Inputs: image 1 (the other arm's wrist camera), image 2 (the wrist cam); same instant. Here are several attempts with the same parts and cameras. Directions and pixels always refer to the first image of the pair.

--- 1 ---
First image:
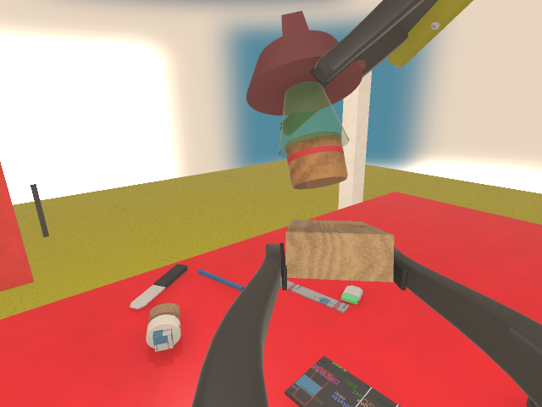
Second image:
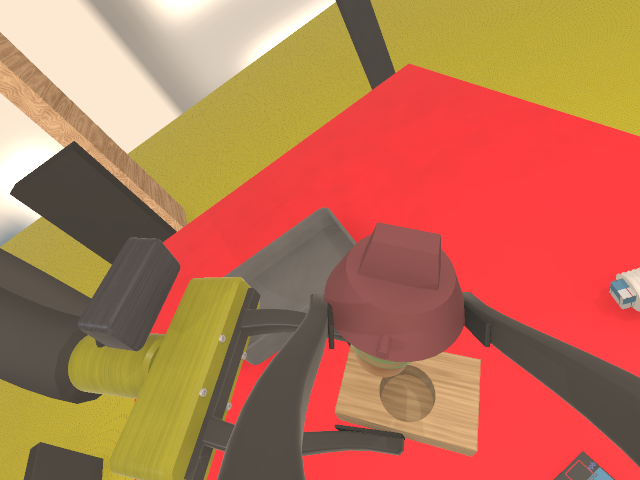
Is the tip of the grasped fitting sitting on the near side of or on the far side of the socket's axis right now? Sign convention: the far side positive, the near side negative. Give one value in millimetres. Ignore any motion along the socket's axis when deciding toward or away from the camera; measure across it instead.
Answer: -15
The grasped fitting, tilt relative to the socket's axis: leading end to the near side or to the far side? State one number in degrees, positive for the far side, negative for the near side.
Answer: -6
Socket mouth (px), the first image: (337, 225)

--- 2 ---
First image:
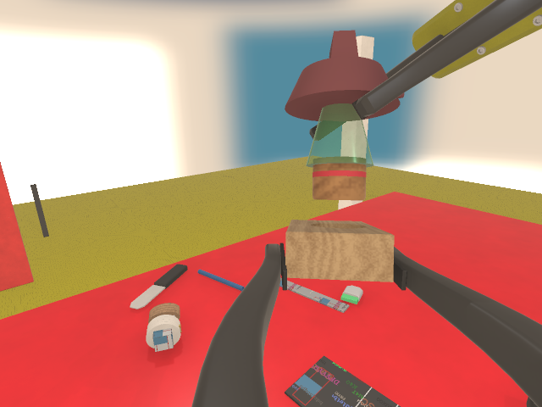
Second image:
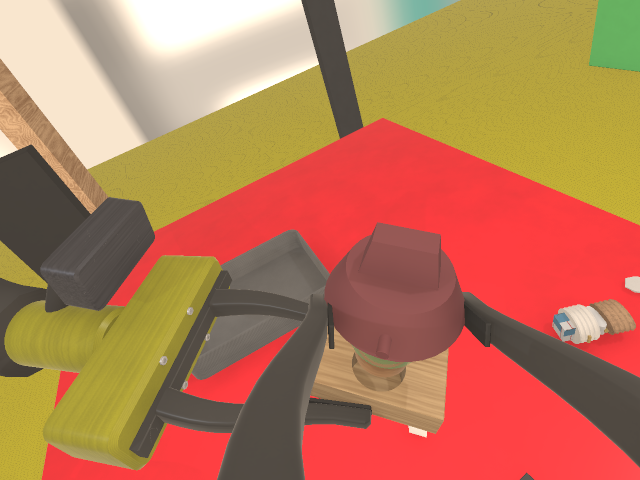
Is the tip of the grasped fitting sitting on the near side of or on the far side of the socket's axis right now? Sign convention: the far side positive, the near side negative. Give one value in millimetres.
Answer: 0
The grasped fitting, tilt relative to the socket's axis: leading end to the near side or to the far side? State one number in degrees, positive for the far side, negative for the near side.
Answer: 0
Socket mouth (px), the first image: (337, 225)
